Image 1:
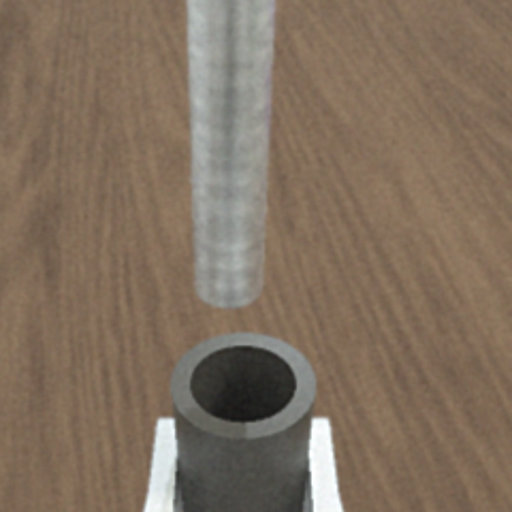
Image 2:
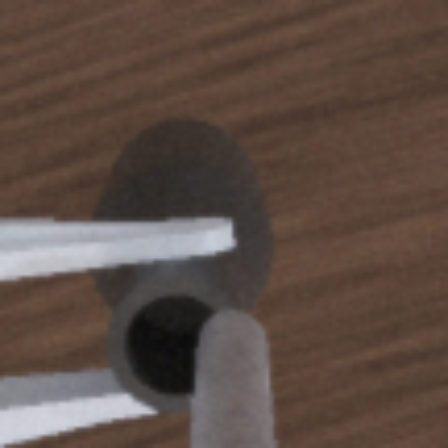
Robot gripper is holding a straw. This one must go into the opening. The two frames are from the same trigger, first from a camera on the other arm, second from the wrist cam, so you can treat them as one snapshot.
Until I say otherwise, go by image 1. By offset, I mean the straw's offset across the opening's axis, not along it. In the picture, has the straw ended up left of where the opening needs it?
Yes
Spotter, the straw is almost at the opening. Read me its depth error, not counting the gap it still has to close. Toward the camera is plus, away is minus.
-5.9 mm
